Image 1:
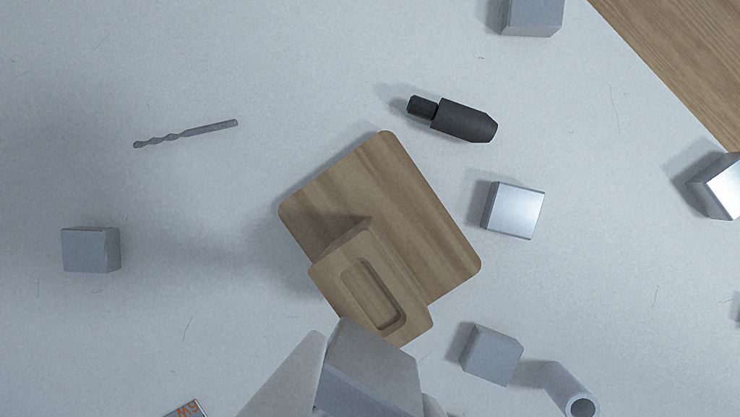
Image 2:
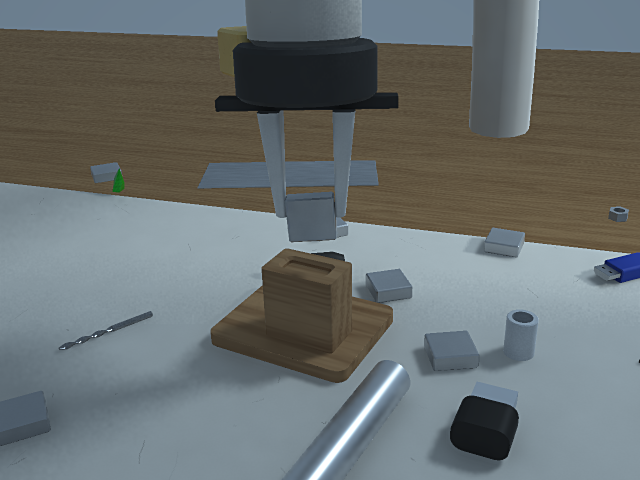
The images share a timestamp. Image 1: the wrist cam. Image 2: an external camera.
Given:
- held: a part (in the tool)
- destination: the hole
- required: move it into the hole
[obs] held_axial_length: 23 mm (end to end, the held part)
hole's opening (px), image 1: [370, 298]
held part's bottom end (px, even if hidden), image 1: [372, 349]
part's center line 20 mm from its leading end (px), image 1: [365, 402]
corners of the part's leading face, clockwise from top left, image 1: [344, 316], [414, 359], [401, 382], [331, 339]
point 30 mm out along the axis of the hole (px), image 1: [365, 350]
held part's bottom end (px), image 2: [313, 238]
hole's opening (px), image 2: [306, 265]
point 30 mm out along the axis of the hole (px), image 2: [304, 214]
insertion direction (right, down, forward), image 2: [0.03, 0.90, 0.43]
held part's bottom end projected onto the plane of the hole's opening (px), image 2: [314, 270]
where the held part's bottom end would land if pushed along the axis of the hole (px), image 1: [374, 316]
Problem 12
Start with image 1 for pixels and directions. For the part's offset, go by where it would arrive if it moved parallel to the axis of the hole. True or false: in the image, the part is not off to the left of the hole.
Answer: True
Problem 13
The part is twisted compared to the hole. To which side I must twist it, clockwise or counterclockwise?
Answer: Clockwise
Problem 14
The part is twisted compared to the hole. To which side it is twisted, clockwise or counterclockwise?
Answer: Counterclockwise
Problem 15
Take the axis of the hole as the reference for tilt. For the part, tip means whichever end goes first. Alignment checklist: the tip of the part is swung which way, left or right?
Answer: right
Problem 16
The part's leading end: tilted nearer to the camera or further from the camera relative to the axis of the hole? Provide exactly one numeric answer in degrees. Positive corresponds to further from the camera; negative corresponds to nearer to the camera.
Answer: 3
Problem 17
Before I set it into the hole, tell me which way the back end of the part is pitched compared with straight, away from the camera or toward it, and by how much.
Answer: Toward the camera by 3°
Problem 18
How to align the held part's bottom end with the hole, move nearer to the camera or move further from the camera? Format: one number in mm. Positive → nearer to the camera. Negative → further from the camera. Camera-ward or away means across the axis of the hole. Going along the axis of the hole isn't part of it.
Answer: 6.6
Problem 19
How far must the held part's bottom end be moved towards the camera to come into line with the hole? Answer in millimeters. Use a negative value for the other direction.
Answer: 6.6
